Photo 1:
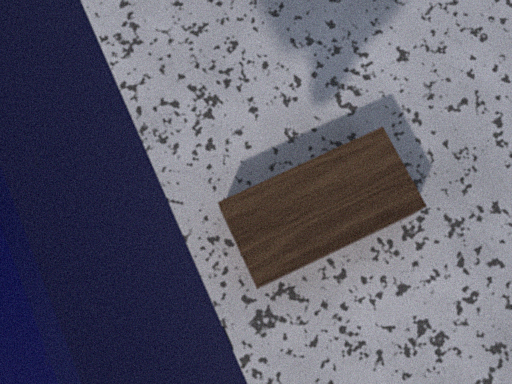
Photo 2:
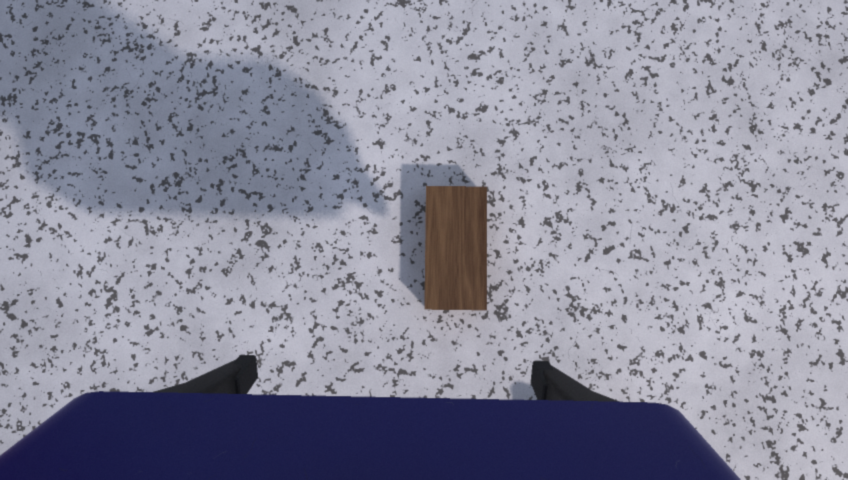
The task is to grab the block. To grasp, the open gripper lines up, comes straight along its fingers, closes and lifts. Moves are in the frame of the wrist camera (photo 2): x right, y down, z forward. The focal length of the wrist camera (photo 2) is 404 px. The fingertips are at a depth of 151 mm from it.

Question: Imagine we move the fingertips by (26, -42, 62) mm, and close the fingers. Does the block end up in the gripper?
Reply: No.
